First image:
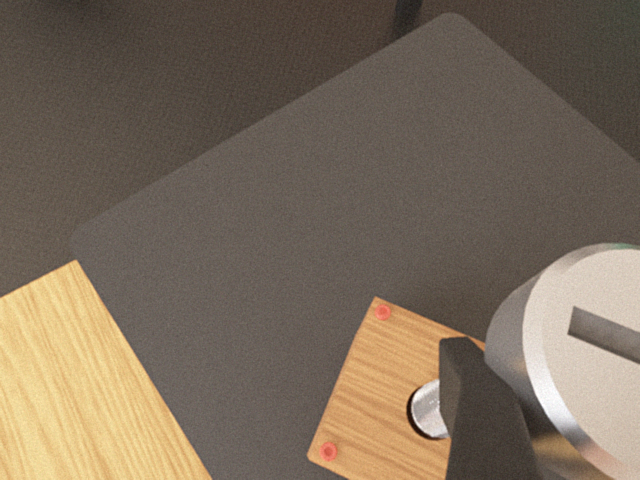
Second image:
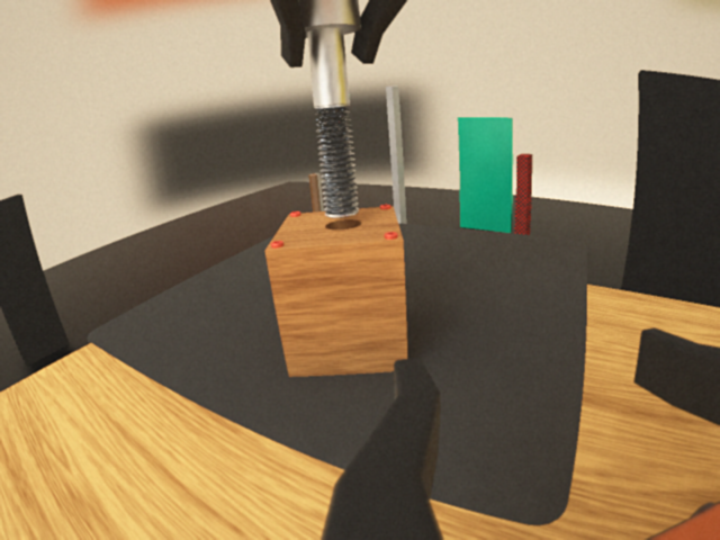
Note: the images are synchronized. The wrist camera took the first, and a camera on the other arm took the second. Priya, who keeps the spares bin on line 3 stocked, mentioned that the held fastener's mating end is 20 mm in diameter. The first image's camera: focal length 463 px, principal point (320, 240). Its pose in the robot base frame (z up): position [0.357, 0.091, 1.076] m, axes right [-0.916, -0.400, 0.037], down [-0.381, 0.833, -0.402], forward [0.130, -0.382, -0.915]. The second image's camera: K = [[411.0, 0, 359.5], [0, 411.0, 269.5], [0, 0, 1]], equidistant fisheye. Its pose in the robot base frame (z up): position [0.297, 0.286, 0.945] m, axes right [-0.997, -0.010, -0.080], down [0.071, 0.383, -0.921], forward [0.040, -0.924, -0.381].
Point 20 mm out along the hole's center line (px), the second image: (340, 190)
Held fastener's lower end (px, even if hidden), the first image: (436, 409)
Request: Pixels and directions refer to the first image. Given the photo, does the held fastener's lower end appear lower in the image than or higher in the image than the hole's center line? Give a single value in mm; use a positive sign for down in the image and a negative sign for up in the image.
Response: -0.5
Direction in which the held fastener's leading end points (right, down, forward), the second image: [0.08, 0.92, 0.38]
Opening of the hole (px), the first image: (432, 412)
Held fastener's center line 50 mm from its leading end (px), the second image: (333, 125)
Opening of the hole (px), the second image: (343, 224)
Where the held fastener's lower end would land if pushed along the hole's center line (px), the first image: (432, 410)
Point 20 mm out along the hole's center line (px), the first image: (446, 408)
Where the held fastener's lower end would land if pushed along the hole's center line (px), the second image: (342, 224)
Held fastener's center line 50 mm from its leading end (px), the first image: (482, 398)
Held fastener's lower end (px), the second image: (341, 213)
